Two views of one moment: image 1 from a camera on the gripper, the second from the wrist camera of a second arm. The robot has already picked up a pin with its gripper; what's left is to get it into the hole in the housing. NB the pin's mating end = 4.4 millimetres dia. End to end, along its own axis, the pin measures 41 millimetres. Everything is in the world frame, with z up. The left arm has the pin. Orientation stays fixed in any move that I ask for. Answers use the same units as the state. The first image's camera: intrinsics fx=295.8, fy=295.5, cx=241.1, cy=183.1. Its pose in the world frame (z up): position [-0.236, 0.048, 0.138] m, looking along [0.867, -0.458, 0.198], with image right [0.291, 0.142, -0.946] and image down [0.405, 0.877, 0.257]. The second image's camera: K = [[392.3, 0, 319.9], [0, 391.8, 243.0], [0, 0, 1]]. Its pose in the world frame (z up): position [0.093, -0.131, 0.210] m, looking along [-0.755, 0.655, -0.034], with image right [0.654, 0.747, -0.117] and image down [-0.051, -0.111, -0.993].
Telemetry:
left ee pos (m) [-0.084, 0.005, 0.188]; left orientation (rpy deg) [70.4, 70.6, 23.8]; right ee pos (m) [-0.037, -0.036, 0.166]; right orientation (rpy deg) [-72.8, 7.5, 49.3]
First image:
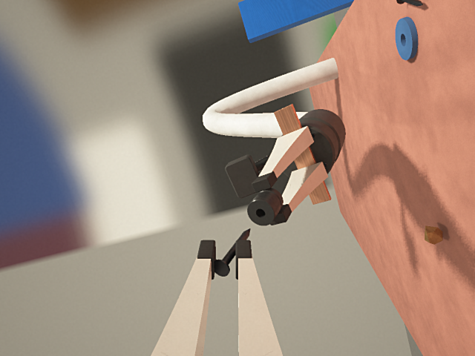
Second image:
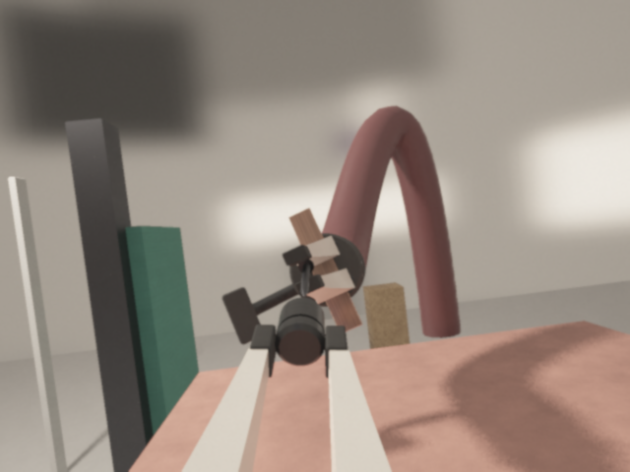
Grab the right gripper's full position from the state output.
[-0.037, -0.036, 0.166]

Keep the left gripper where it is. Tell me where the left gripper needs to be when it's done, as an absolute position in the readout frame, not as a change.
[-0.084, 0.005, 0.188]

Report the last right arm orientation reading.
[-72.8, 7.5, 49.3]
